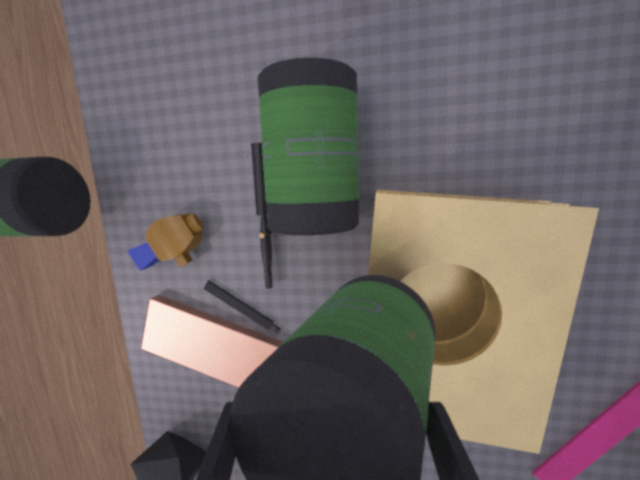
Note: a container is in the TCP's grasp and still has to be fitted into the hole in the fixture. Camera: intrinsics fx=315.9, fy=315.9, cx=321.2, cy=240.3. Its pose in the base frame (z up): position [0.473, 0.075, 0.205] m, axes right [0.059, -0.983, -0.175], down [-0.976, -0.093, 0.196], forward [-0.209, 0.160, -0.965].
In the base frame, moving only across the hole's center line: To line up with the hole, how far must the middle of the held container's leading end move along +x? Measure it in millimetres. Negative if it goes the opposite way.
3.1
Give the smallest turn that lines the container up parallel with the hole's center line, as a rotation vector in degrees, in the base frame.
[12, 0, 0]
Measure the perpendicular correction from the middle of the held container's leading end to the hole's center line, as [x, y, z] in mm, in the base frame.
[3.1, -32.3, 0.0]
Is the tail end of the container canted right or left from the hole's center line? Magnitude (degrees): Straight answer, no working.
11.3° left
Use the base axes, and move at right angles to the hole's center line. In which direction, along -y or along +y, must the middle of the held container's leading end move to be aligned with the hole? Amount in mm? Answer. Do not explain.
32.3 mm -y
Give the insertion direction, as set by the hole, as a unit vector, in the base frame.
[0.00, 0.00, -1.00]
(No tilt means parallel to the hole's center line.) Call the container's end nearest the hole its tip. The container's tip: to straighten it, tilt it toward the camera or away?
Toward, by 3.8°.
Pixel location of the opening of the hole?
x=442, y=316
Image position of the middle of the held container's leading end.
x=378, y=325
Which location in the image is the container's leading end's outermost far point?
x=389, y=371
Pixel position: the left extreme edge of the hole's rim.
x=388, y=324
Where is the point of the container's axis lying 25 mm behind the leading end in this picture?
x=366, y=350
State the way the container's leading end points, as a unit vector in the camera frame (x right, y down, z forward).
[0.37, -0.17, 0.91]
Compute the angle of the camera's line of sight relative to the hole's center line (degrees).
26.1
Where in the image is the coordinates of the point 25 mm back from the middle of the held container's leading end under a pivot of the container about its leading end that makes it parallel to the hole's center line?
x=378, y=353
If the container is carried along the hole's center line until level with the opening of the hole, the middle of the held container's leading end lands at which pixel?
x=378, y=313
